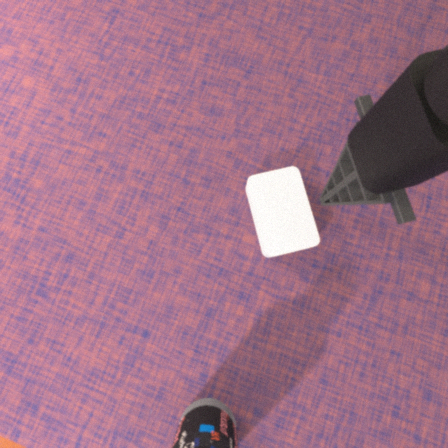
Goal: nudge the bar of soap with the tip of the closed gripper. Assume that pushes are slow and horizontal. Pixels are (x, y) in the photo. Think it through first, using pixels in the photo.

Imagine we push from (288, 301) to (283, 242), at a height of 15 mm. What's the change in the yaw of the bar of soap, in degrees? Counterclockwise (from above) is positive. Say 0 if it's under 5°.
Center of mass: (280, 212)
The line of the push goes through the center of mass.
That leaves almost no lever to turn it.
Answer: 0
